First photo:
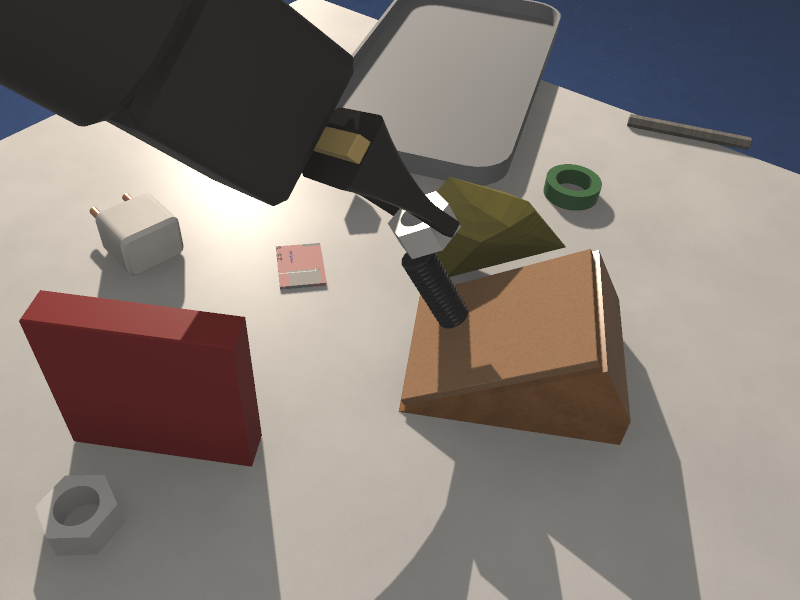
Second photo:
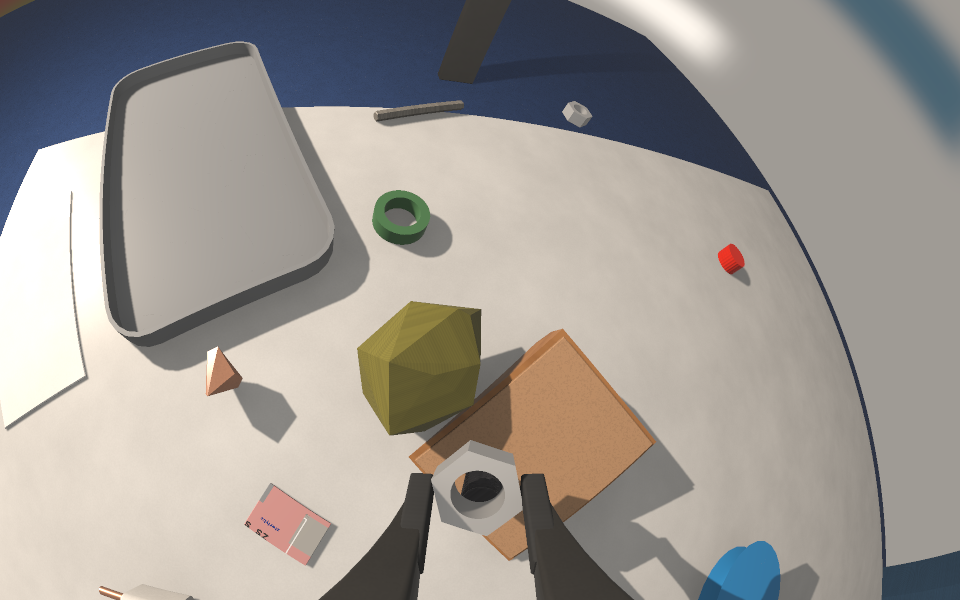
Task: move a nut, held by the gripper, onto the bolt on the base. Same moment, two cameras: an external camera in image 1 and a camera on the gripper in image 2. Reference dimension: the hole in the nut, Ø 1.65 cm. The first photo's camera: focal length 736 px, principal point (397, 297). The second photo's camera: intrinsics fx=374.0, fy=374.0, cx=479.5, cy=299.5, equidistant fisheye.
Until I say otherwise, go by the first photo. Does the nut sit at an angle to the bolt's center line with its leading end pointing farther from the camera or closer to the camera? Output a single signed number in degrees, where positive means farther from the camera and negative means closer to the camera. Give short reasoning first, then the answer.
If it were straight, the nut would be seen about 58° from end-on
It's seen about 58° from end-on
Its back end leans 58 - 58 = 0°
So: 0
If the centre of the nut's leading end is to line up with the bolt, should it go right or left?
left
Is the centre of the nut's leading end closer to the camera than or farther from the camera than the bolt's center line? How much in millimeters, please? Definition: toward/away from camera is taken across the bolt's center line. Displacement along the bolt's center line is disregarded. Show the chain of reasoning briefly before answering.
The first photo: leading end at (430, 236), bolt at (416, 255)
The second photo: leading end at (479, 480), bolt at (481, 507)
Let g be the gap along the axis, d the offset away from the first photo's camera, and s the offset to the right in the first photo
s ≈ 9.7 mm
In the first photo it looks 3.8 mm out along the axis: 0.84 g + 0.55 d - 0.01 s = 3.8
In the second photo it looks -1.4 mm across the axis (right is positive): -0.94 d + 0.35 s = -1.4
Solving: g = 1.3 mm, d = 5.1 mm
So: farther, 5.1 mm
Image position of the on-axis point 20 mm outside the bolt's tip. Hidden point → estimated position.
(395, 221)
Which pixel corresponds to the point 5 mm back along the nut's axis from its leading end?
(425, 228)
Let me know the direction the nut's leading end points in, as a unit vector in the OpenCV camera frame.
[0.45, 0.68, 0.58]
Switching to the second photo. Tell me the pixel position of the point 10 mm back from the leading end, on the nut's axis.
(478, 491)
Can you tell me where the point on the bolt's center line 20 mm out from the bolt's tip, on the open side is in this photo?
(479, 534)
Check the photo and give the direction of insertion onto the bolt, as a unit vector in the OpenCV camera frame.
[0.03, 0.13, 0.99]
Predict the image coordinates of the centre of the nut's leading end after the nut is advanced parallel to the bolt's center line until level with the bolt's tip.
(479, 479)
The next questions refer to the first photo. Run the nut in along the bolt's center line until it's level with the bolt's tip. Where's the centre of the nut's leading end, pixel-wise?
(432, 238)
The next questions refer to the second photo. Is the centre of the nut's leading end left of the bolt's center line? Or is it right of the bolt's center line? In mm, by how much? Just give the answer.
left, 1.5 mm
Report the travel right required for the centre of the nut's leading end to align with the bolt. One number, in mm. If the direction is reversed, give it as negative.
1.5
